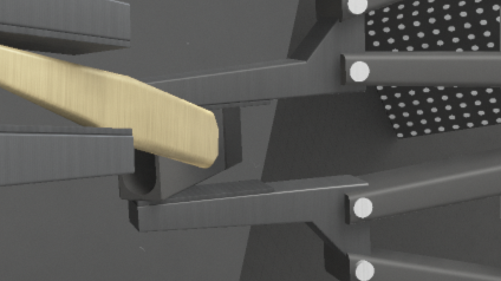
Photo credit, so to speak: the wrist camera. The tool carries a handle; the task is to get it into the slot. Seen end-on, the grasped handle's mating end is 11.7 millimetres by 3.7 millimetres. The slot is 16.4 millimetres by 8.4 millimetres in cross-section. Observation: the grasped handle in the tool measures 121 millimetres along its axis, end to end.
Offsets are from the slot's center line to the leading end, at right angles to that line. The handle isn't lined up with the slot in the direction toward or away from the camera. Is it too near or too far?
Too near
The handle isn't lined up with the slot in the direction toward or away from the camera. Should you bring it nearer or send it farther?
Farther
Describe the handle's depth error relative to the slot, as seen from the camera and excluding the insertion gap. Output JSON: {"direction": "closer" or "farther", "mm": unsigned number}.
{"direction": "closer", "mm": 21.7}
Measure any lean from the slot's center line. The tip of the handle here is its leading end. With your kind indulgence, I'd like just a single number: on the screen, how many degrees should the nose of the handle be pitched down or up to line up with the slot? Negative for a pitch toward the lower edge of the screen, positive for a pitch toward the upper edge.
+15°
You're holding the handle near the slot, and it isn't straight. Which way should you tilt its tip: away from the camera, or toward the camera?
toward
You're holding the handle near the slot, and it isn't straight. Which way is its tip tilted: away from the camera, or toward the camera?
away
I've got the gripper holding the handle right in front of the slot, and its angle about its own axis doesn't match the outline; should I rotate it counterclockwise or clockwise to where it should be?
Rotate it 3° clockwise.
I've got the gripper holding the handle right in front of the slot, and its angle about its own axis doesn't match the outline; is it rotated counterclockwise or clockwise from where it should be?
It's rotated 3° counterclockwise from where it should be.
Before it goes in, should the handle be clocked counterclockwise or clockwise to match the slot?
clockwise
